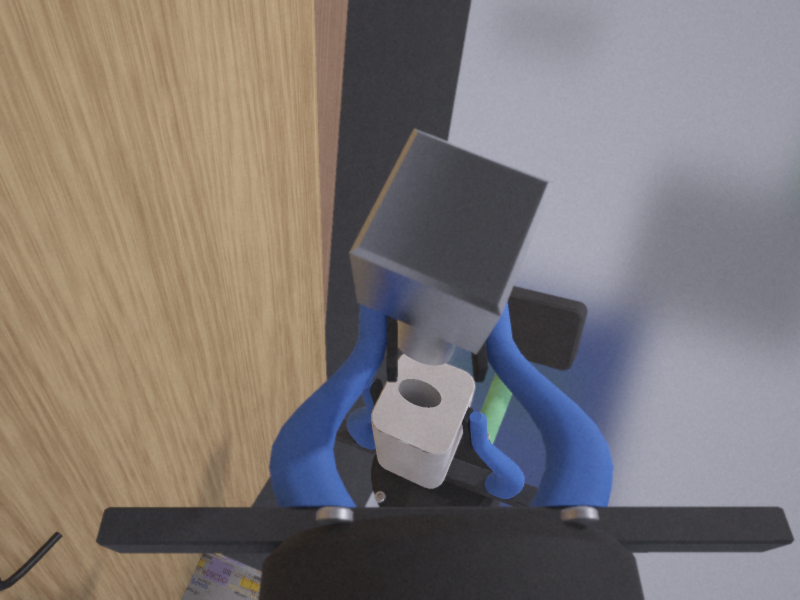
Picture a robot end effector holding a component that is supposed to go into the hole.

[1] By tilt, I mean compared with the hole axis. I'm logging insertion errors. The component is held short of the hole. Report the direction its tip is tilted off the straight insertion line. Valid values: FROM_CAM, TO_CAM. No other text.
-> FROM_CAM
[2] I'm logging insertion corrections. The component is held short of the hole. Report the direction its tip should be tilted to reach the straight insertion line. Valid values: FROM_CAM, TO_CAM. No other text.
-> TO_CAM
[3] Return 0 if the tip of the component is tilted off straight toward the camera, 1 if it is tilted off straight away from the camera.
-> 1
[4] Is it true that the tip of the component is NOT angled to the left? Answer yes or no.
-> no
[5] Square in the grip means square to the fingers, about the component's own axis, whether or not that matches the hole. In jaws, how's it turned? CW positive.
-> +24°
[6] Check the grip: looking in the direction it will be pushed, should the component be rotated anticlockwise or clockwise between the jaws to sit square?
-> It should be rotated anticlockwise between the jaws.
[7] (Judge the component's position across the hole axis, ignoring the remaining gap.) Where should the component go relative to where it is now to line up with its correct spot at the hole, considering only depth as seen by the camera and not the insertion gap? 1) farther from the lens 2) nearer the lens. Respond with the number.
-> 1
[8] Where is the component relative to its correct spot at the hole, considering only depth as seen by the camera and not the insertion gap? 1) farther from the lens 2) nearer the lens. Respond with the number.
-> 2
